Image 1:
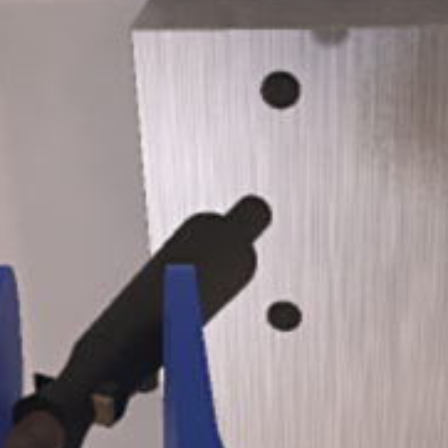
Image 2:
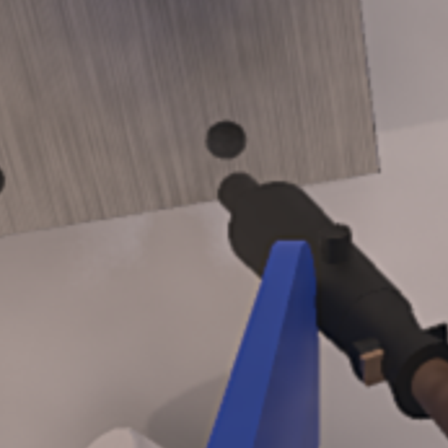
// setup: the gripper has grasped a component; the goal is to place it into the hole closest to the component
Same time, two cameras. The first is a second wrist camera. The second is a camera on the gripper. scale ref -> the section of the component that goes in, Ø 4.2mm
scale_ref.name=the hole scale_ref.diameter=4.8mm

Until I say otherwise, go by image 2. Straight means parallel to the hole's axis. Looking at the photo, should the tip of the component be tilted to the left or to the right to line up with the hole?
To the right.
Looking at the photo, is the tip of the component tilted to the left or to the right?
To the left.
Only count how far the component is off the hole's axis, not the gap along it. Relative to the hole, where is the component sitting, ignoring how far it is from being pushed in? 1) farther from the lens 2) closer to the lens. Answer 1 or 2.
2
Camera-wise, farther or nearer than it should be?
Nearer
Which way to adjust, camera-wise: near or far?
Far.
